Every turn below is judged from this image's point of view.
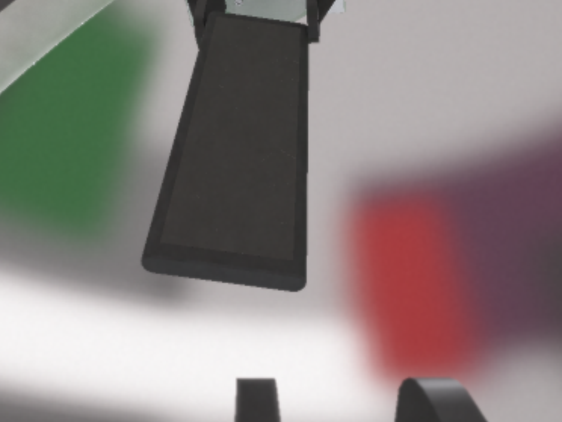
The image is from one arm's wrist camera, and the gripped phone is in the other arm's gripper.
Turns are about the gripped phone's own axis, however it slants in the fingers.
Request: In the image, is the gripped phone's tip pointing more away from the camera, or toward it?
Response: Toward
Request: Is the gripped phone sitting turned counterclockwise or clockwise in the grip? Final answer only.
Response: Clockwise
